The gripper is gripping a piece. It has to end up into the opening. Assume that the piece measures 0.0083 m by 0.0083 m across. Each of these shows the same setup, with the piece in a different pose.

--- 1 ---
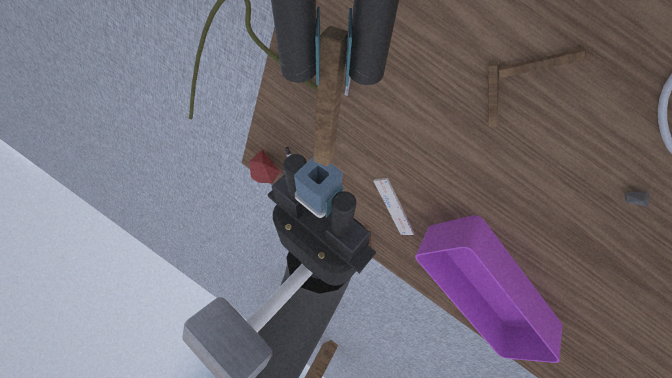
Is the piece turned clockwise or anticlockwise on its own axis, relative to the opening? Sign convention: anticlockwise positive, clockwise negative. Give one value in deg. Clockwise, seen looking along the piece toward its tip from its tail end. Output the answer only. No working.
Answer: 16
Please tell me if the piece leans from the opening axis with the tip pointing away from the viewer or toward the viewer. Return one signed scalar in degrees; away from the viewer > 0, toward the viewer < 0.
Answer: -10
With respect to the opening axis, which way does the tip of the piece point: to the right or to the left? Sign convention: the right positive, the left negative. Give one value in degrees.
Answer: -4
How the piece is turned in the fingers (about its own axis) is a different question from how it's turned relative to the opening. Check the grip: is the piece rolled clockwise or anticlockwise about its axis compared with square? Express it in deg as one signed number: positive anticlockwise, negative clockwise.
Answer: -23
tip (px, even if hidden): (323, 158)
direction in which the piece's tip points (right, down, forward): [-0.09, 0.59, 0.80]

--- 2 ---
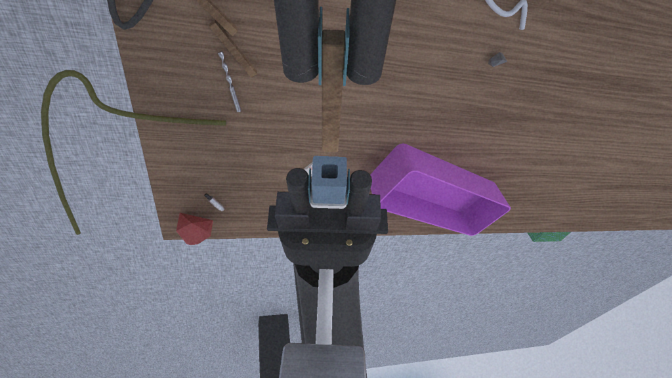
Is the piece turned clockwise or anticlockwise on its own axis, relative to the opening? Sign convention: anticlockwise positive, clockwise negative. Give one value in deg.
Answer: 0
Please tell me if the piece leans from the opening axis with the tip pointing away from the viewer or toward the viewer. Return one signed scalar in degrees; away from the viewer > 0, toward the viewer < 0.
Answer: 0
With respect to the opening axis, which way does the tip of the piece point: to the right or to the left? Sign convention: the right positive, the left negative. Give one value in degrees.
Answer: 0
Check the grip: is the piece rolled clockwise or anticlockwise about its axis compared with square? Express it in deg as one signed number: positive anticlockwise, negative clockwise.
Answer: 0
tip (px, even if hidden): (330, 145)
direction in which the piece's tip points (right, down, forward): [-0.03, 0.45, 0.89]

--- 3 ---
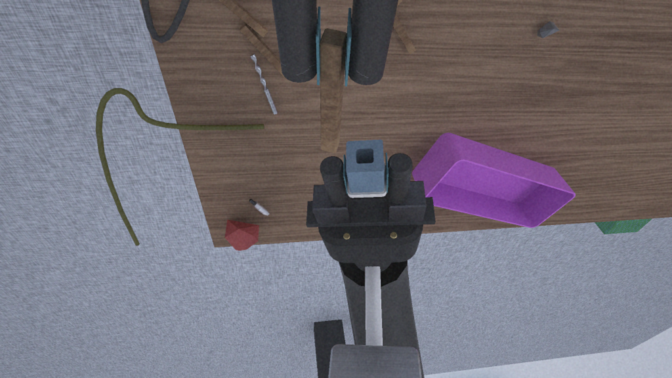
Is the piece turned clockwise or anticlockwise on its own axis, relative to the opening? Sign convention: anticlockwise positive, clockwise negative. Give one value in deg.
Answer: -14
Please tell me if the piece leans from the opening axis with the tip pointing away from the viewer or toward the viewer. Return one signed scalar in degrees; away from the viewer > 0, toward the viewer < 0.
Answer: 2
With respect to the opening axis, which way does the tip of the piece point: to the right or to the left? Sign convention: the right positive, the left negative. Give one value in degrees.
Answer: -8
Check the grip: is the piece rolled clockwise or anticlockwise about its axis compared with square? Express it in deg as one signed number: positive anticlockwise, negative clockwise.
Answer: -14
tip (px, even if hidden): (330, 145)
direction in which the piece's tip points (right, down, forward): [-0.03, 0.45, 0.89]

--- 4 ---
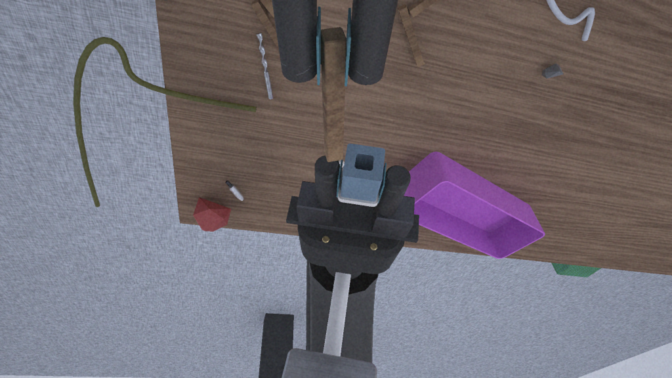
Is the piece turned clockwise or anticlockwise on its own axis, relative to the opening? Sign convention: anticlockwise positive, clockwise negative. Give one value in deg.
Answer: 21
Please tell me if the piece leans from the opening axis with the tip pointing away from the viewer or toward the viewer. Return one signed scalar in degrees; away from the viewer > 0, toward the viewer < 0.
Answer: -6
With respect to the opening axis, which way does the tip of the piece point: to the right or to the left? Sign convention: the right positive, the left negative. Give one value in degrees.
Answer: 2
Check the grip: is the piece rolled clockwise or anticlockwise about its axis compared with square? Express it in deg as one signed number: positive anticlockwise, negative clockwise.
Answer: 14
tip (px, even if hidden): (333, 155)
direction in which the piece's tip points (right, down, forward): [0.00, 0.55, 0.84]

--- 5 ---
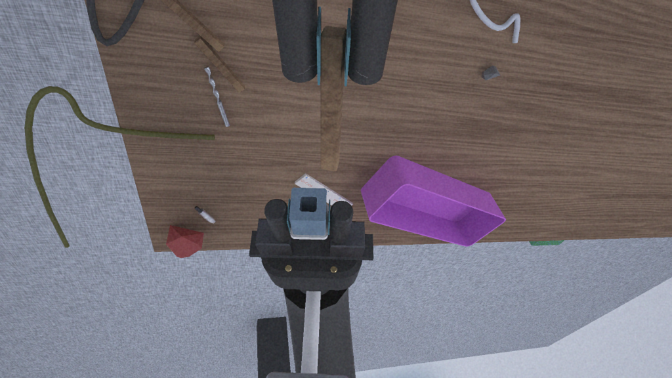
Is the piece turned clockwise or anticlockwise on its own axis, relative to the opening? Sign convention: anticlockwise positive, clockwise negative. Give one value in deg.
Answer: -10
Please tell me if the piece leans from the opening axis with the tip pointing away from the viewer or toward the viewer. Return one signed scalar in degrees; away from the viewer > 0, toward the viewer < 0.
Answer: -14
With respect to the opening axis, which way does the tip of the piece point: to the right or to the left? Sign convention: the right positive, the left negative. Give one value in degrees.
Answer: -1
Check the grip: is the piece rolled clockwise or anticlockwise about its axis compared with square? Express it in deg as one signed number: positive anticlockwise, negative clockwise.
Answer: -10
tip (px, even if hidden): (329, 165)
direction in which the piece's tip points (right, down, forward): [-0.03, 0.65, 0.76]

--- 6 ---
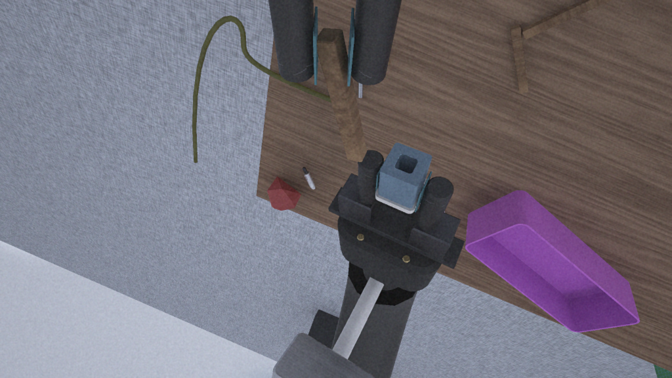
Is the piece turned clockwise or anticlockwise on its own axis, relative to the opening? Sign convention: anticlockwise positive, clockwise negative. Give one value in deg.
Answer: 5
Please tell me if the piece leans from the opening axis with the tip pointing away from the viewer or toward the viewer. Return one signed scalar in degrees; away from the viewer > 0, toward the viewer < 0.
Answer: -3
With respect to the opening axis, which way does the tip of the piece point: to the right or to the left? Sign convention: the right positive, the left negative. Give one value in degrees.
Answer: 9
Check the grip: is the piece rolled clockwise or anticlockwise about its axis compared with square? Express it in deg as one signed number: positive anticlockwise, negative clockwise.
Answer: -23
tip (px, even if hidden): (357, 155)
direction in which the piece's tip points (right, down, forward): [0.20, 0.55, 0.81]

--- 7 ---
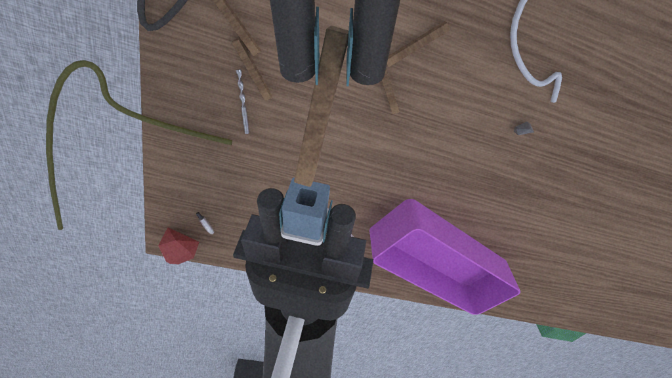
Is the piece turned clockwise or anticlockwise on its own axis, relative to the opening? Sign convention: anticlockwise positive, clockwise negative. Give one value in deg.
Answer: -1
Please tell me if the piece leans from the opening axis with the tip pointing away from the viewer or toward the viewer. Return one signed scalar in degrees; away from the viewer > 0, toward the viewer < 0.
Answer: -21
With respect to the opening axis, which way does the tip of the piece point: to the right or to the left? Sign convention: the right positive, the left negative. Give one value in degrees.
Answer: -9
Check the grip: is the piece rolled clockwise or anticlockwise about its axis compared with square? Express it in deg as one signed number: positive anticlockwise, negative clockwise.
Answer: -9
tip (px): (303, 180)
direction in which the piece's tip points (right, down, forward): [-0.24, 0.80, 0.55]

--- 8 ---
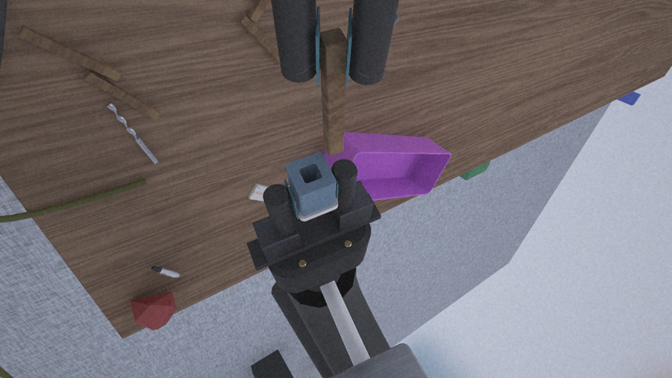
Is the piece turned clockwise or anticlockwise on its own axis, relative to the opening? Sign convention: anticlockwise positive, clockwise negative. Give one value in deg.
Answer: -4
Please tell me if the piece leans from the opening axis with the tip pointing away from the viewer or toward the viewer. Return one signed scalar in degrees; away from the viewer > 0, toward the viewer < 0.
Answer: 0
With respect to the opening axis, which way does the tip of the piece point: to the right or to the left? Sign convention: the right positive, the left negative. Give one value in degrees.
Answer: 1
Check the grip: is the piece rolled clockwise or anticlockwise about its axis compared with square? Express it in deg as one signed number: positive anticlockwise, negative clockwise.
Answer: 22
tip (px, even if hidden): (333, 147)
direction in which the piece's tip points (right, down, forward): [0.00, 0.47, 0.88]
